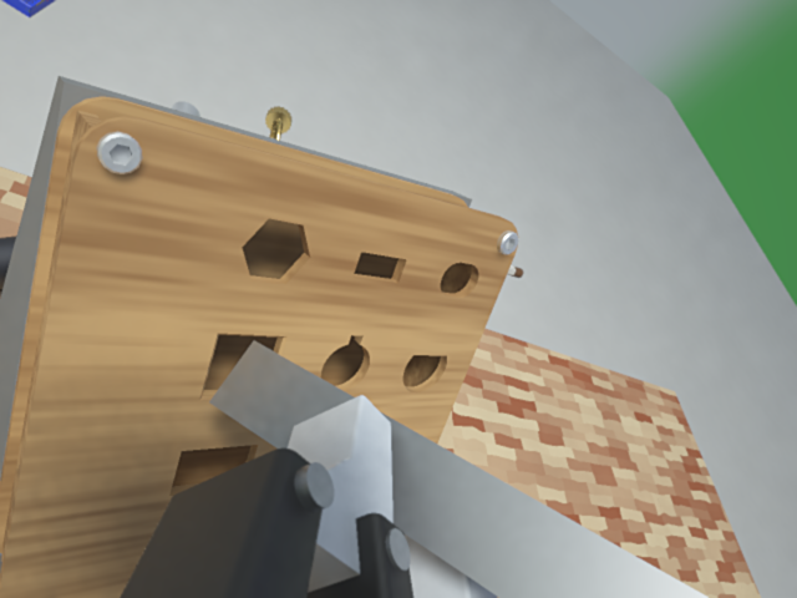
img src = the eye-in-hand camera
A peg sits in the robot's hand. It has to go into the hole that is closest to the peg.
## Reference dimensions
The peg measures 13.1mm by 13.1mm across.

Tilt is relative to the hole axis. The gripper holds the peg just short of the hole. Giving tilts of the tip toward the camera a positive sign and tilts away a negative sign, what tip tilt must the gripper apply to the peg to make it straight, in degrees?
-12°
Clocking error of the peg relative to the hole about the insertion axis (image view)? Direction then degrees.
CW 35 deg
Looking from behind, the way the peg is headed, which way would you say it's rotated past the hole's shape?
Clockwise.
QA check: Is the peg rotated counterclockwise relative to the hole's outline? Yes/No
No
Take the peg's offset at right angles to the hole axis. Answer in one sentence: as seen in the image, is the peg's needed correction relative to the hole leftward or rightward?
Its needed correction is rightward.
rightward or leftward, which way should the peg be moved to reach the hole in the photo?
rightward
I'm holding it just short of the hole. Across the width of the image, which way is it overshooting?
To the left.
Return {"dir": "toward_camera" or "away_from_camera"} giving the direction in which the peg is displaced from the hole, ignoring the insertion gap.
{"dir": "toward_camera"}
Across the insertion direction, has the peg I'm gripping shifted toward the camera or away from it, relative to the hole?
It has shifted toward the camera.
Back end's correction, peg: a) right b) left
b
